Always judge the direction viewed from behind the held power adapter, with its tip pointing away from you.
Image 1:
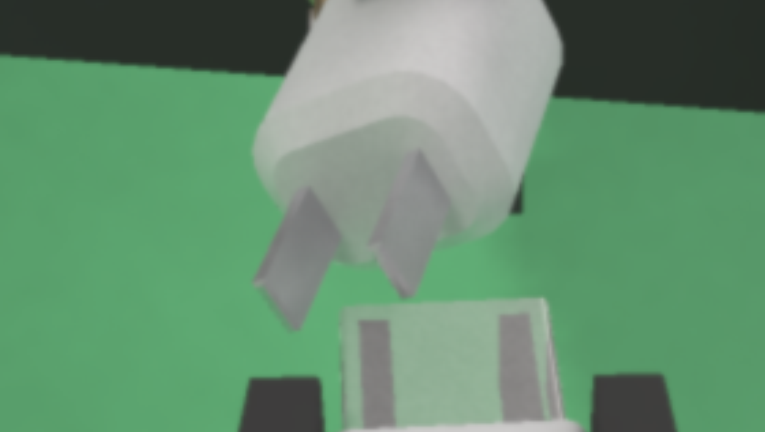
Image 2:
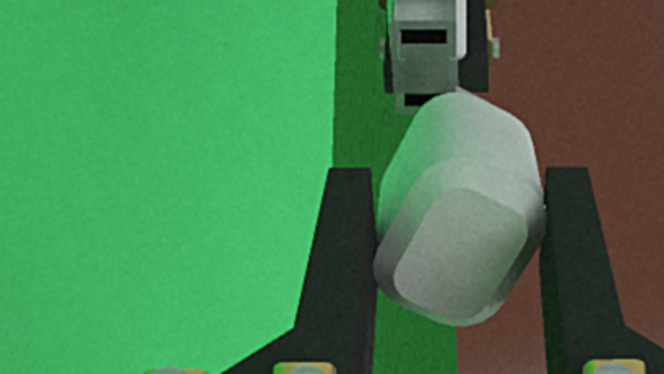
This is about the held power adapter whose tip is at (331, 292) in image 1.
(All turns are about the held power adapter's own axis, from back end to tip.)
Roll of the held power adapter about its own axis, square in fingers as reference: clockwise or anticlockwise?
Clockwise
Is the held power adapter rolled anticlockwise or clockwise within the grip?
Clockwise
